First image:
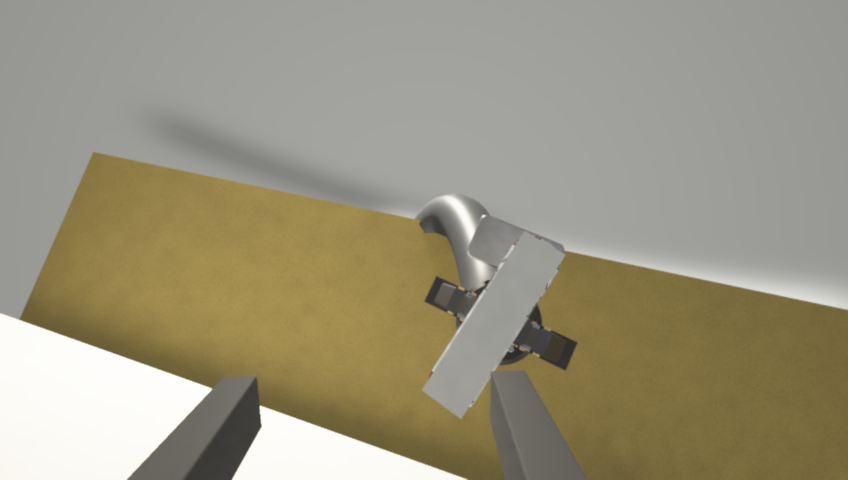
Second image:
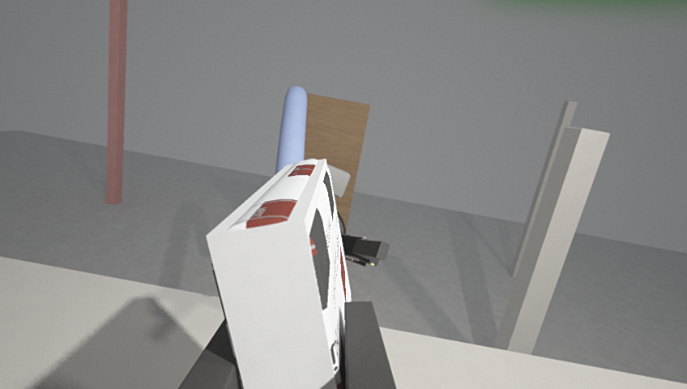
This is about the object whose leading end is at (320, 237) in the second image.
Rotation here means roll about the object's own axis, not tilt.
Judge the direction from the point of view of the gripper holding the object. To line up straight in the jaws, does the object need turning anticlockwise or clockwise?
clockwise
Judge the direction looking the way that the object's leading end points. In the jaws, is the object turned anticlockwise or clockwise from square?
anticlockwise
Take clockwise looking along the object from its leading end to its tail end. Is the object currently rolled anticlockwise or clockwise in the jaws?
clockwise
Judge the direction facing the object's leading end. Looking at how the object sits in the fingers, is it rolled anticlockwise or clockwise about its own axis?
clockwise
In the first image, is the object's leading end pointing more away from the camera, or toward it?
toward
